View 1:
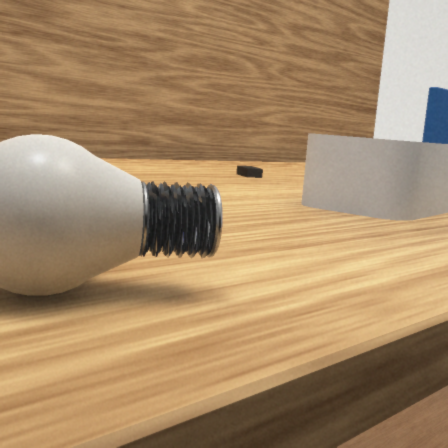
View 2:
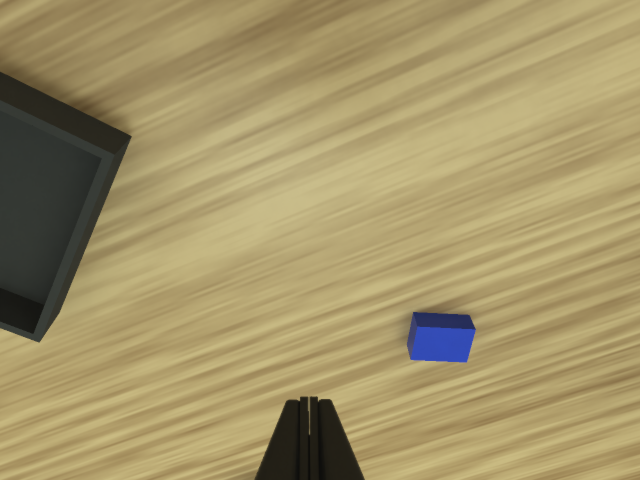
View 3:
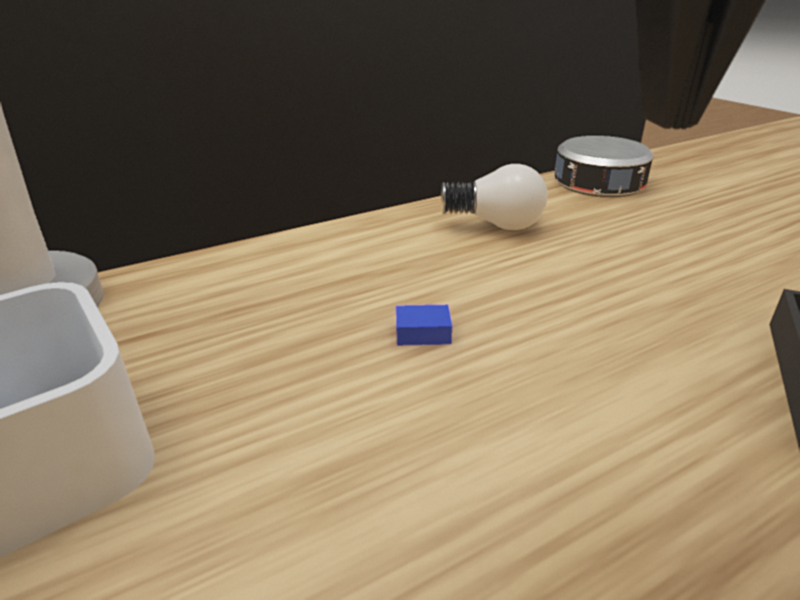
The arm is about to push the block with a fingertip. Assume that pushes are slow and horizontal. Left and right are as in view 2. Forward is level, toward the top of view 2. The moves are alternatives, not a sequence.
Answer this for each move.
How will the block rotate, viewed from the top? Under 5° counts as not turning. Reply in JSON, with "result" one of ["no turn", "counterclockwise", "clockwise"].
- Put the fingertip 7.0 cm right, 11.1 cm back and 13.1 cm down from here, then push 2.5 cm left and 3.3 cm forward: {"result": "clockwise"}
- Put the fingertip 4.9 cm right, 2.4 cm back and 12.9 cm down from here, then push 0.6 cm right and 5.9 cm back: {"result": "counterclockwise"}
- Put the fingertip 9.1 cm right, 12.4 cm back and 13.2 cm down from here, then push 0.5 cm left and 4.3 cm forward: {"result": "counterclockwise"}
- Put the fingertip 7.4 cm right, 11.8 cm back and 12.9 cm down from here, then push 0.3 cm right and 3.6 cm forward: {"result": "counterclockwise"}
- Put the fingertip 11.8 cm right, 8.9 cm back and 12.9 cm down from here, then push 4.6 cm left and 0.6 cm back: {"result": "clockwise"}
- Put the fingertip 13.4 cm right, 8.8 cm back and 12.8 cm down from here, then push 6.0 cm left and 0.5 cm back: {"result": "clockwise"}
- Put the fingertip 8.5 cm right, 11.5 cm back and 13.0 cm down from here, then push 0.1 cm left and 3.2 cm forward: {"result": "counterclockwise"}
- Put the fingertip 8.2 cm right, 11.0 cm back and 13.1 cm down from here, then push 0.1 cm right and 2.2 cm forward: {"result": "counterclockwise"}
